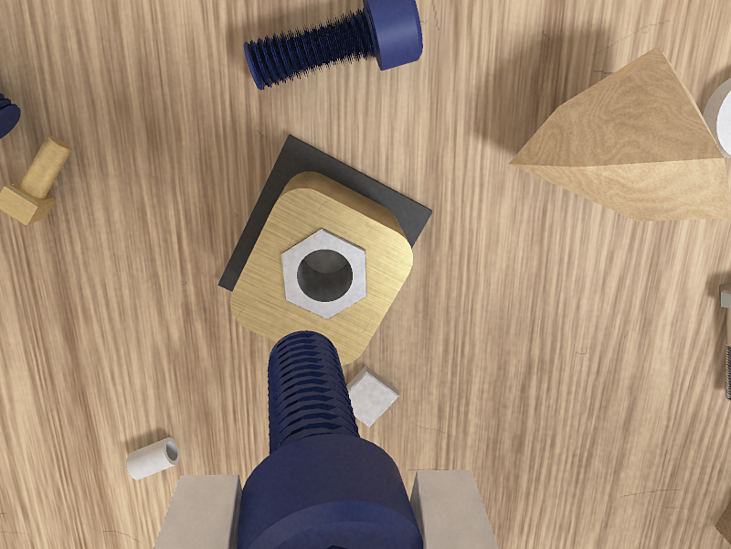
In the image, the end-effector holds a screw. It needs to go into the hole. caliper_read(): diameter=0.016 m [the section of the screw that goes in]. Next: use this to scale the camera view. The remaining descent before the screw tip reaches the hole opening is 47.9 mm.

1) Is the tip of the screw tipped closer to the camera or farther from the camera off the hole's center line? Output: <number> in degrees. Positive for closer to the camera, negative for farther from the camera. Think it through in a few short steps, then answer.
Tip at (303, 360)
30 mm back along its center line: (316, 450)
If it were straight, that would be at (292, 444)
The difference has a component of 5.8 px farther from the camera
At about 4.94 px/mm, that's 5.8 / 4.94 = 1.2 mm
Its tail end leans asin(1.2 / 30) = 2° that way, so its tip points closer to the camera
Answer: +2
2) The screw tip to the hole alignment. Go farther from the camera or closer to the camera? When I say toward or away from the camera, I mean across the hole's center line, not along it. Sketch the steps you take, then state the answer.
Tip at (303, 360), hole at (324, 276)
Gap along the axis ≈ 47.9 mm
Pushed straight in, it lands at (312, 287)
Its miss has a component of 12.2 px farther from the camera
Scale that way ≈ 3.02 px/mm
Offset = 12.2 / 3.02 = 4.0 mm
Answer: closer
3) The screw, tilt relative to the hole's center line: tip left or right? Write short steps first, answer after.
Tip at (303, 360)
30 mm back along its center line: (316, 450)
If it were straight, that would be at (292, 444)
The difference has a component of 24.0 px right
At about 5.88 px/mm, that's 24.0 / 5.88 = 4.1 mm
Its tail end leans asin(4.1 / 30) = 8° that way, so its tip points left
Answer: left
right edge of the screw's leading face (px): (335, 360)
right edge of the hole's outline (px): (352, 278)
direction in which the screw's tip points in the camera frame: [-0.18, -0.37, 0.91]
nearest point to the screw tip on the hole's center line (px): (320, 345)
